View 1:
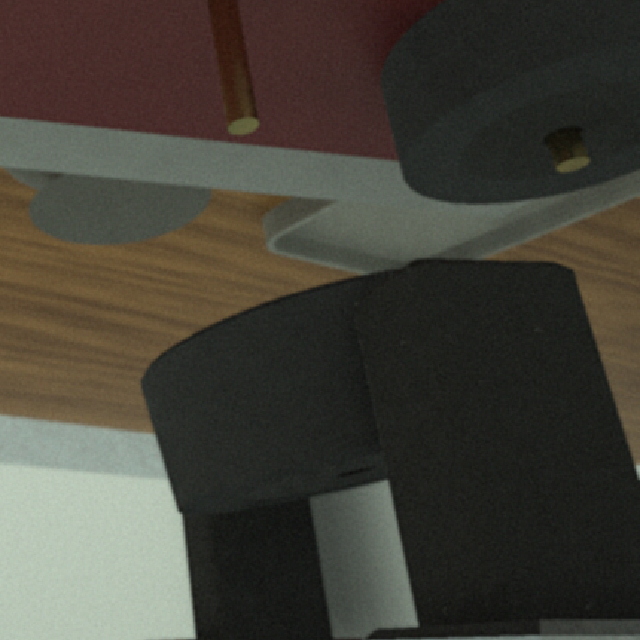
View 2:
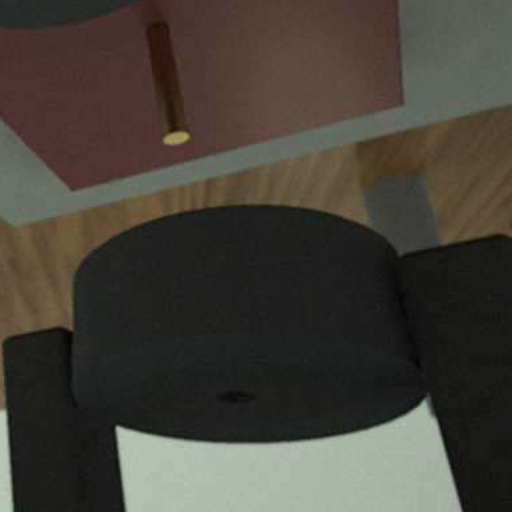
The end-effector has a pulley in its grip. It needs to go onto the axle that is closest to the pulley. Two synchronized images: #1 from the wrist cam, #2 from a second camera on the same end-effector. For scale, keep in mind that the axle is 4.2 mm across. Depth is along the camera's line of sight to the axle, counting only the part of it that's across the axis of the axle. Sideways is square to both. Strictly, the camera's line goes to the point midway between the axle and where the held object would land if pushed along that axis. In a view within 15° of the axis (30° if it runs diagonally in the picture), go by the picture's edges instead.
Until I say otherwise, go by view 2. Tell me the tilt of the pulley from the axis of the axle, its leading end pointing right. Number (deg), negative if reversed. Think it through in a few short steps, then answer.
Leading end at [224, 281]
10 mm back along its center line: [230, 342]
If it were straight, that would be at [236, 346]
The difference has a component of 5.2 px left
At about 7.52 px/mm, that's 5.2 / 7.52 = 0.7 mm
Its tail end leans asin(0.7 / 10) = 4° that way, so its leading end points right
Answer: 4
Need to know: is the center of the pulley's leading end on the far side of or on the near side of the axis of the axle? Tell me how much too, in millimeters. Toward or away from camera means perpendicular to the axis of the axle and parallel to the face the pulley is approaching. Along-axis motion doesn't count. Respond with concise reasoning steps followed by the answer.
View 2: leading end at [224, 281], axle at [176, 138]
View 1: leading end at [303, 338], axle at [243, 126]
Let g be the gap along the axis, d the offset away from view 2's camera, and s the offset to the right in view 2
s ≈ 3.4 mm
In view 2 it looks 22.7 mm out along the axis: 0.88 g + 0.47 d - 0.01 s = 22.7
In view 1 it looks 29.2 mm out along the axis: 0.85 g - 0.36 d + 0.38 s = 29.2
Solving: g = 29.7 mm, d = -7.3 mm
Answer: 7.3 mm to the near side
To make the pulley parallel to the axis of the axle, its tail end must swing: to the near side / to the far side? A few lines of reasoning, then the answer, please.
Leading end at [224, 281]
10 mm back along its center line: [230, 342]
If it were straight, that would be at [236, 346]
The difference has a component of 2.7 px to the near side
At about 1.64 px/mm, that's 2.7 / 1.64 = 1.6 mm
Its tail end leans asin(1.6 / 10) = 9° that way, so its leading end points to the far side
Answer: Far side
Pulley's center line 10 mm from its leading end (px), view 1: [330, 409]
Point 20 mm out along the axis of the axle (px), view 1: [265, 254]
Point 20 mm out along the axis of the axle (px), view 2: [194, 243]
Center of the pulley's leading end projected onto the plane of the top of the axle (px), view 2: [193, 113]
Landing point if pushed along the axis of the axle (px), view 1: [269, 148]
